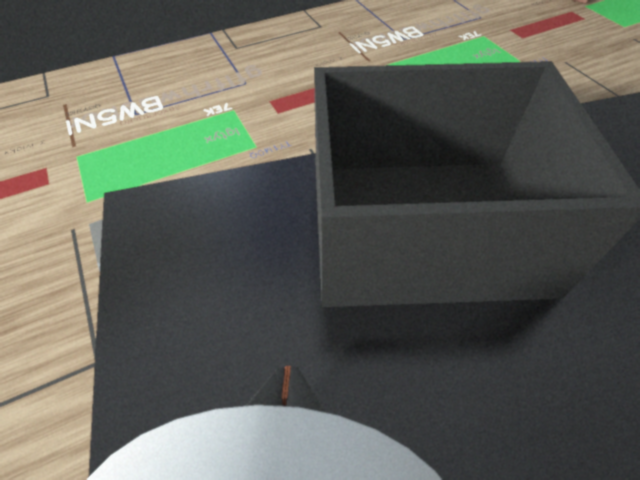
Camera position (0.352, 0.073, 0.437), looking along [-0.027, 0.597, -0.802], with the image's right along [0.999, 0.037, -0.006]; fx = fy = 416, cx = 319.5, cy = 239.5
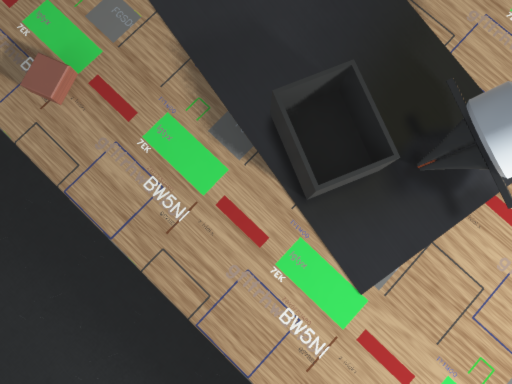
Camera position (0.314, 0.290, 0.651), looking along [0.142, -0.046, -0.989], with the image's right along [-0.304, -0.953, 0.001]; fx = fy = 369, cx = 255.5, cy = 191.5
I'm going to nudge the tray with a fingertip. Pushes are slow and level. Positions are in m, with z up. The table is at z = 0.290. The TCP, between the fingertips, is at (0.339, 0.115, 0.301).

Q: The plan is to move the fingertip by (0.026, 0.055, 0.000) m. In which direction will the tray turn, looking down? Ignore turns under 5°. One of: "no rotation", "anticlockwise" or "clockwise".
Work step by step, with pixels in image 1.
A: The push goes from (288, 384) to (364, 248).
In image 1, it goes mostly up.
The center of mass is at (435, 191). Projected to the push's height, it's at (429, 209).
The push's line passes left of the center of mass.
Pushing up, left of the center of mass, turns it clockwise.
Answer: clockwise

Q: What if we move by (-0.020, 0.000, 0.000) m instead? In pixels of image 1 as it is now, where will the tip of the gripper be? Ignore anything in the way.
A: (227, 382)
